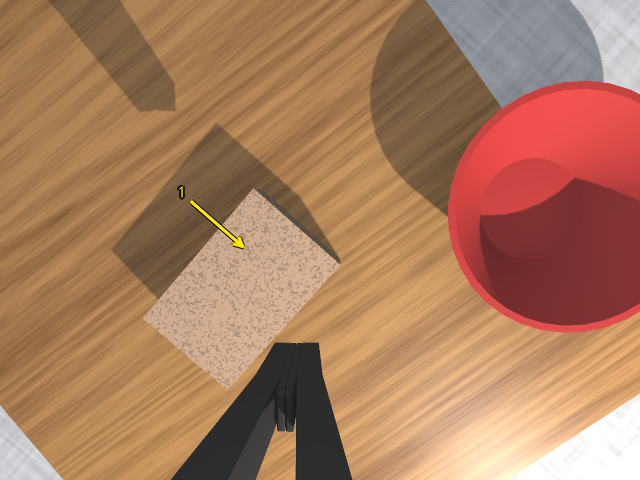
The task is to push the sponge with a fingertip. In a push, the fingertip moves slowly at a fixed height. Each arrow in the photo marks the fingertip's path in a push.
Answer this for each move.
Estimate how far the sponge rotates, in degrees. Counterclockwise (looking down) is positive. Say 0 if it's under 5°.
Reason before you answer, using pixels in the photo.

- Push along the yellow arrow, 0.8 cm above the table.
Center of mass: (245, 286)
Path: (191, 201) to (242, 246)
Looking along the push, its line passes 1.5 cm left of the center of mass.
Pushing on the left turns it clockwise.
Answer: -18
